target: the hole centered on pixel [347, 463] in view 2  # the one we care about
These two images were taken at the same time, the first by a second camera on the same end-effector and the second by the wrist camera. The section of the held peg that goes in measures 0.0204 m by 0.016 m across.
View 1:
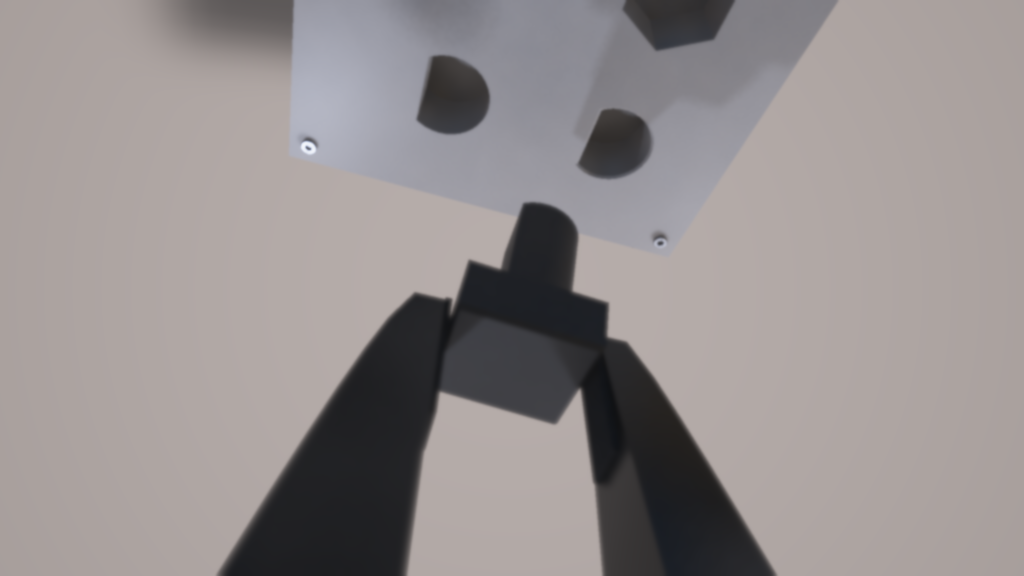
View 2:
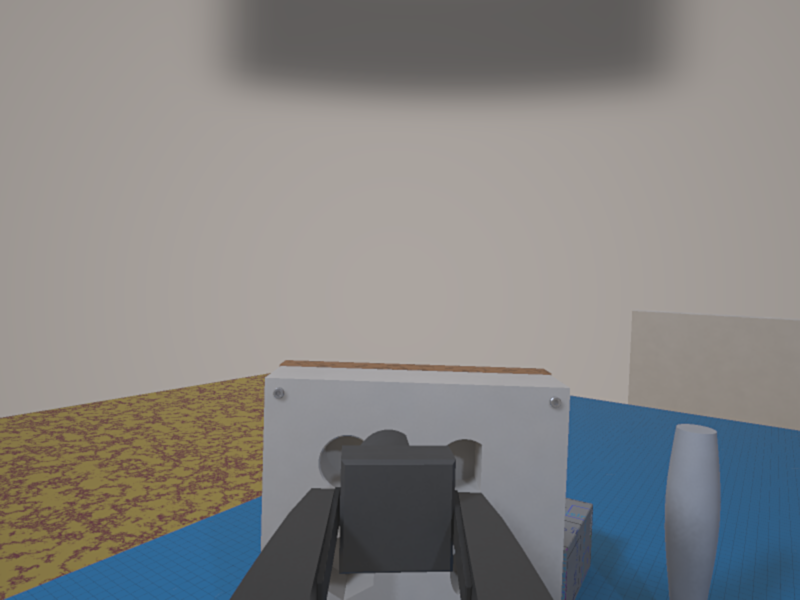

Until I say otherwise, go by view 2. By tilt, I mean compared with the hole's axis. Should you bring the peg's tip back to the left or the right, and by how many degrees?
The right, 5°
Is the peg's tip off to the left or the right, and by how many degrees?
The left, 5°
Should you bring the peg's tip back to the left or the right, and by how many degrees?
The right, 5°
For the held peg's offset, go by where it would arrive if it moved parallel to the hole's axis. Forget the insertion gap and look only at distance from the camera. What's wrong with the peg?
Too close to the camera.
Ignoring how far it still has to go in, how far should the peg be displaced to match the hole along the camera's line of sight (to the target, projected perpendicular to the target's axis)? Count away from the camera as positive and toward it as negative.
+14.2 mm
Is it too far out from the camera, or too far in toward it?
Too far in toward the camera, 14.2 mm.
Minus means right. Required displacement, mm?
13.6 mm
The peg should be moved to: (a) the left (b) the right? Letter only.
a
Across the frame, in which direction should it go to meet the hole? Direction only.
left
